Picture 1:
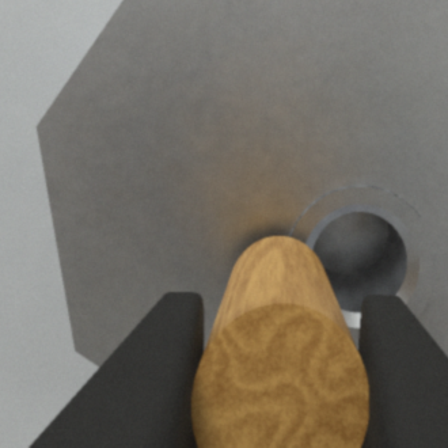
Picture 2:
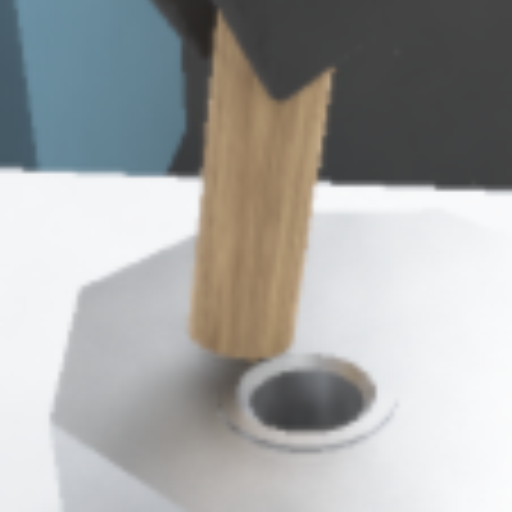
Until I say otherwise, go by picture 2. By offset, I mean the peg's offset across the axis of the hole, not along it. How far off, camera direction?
9.8 mm too far from the camera.
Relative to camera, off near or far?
Far
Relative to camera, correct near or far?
Near
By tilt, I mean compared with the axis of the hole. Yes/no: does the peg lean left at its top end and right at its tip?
no
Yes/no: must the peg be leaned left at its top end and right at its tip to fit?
yes
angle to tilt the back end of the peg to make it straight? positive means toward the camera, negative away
+6°
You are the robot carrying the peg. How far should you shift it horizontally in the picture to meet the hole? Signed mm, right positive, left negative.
+8.8 mm
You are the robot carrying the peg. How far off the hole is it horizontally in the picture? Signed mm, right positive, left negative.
-8.8 mm
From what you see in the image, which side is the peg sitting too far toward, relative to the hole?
The left
